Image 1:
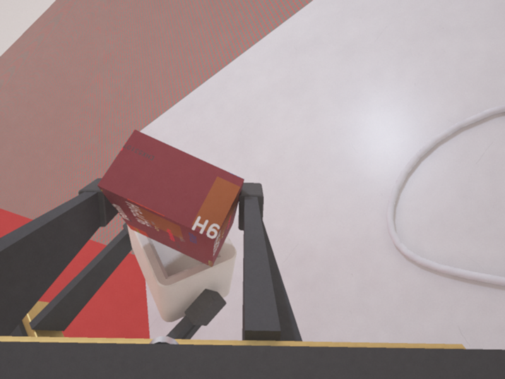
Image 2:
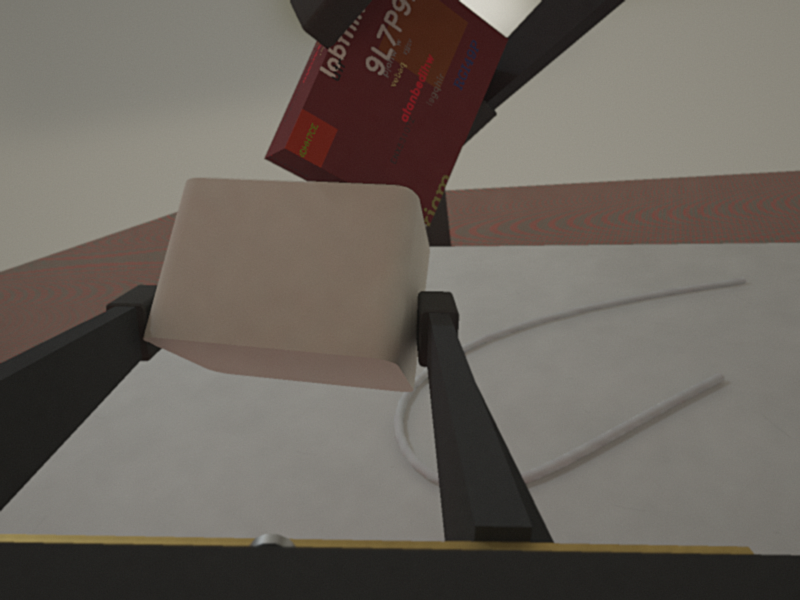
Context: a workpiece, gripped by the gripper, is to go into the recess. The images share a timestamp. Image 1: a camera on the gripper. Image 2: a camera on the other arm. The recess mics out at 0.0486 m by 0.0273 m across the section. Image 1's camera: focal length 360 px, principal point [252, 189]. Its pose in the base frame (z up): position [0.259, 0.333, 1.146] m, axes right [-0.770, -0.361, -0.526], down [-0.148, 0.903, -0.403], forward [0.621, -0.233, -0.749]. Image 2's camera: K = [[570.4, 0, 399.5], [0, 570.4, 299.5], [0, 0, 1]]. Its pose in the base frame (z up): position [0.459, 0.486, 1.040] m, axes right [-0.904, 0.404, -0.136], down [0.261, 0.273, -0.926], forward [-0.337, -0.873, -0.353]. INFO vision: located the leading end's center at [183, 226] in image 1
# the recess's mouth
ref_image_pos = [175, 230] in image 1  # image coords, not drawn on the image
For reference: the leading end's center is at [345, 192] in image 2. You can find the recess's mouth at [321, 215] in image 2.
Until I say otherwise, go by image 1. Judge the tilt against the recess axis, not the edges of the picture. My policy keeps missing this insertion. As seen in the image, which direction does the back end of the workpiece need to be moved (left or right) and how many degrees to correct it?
Right, 3.5 degrees
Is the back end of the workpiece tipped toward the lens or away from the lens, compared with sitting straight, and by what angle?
Toward the lens, 20.4°
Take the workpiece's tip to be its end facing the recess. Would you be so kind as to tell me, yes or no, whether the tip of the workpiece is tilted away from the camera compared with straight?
Yes
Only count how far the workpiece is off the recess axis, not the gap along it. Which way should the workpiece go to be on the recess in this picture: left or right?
left
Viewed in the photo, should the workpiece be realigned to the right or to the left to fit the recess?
Left
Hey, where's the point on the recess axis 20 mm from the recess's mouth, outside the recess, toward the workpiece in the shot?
[174, 208]
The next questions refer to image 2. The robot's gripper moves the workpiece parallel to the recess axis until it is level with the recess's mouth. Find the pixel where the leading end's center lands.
[340, 220]
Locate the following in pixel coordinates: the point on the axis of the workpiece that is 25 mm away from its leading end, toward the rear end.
[377, 118]
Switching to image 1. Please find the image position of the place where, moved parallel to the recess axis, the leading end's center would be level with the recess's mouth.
[183, 235]
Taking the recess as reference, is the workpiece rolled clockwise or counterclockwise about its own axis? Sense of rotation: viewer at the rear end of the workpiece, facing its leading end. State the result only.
Counterclockwise
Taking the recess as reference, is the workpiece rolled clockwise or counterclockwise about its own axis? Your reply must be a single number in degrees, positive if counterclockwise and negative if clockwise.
38.7
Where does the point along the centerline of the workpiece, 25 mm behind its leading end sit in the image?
[179, 212]
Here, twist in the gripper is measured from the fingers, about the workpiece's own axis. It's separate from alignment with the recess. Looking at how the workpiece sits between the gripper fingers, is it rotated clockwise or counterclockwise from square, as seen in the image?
Clockwise
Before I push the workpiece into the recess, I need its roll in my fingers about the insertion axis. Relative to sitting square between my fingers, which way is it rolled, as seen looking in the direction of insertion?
Clockwise
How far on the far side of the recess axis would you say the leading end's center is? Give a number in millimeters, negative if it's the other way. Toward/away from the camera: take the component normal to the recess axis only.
-4
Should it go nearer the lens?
No
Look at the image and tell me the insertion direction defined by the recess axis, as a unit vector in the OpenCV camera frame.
[-0.13, 0.66, 0.74]
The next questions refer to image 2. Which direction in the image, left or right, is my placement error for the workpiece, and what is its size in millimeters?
Right, 6 mm
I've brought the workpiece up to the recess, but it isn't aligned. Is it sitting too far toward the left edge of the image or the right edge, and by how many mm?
The right edge, 6 mm
